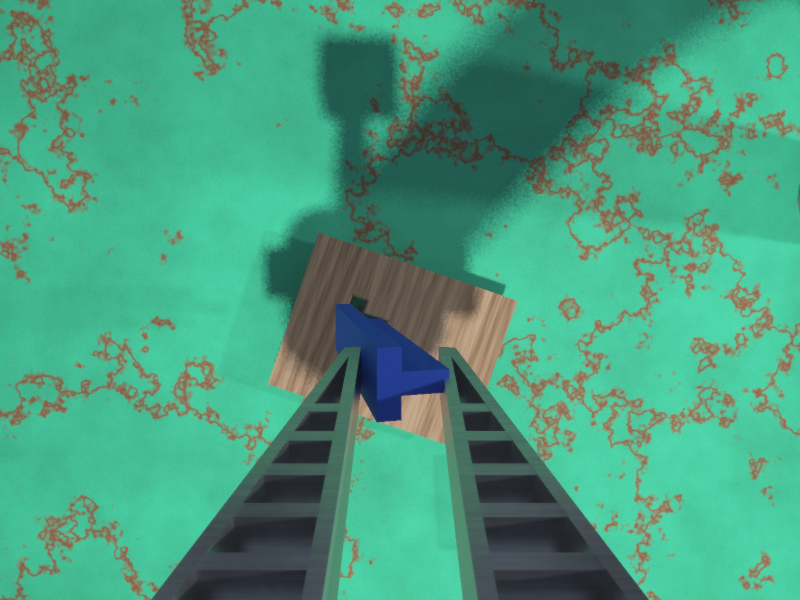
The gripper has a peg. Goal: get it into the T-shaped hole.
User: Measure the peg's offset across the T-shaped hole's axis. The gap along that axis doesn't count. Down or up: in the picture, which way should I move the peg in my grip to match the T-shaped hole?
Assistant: down
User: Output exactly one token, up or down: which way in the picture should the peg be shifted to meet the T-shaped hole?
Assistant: down
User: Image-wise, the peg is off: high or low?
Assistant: High
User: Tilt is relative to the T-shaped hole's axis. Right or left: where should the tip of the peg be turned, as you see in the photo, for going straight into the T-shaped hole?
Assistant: right
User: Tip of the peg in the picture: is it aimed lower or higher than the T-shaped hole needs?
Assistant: higher
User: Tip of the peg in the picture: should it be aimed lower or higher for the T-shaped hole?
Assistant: lower
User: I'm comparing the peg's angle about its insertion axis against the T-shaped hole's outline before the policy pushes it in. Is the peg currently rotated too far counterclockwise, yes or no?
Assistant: Yes.
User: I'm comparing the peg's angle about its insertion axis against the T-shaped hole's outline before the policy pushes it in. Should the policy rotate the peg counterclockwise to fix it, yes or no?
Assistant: No.
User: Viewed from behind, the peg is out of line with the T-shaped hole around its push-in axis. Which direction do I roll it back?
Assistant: Clockwise
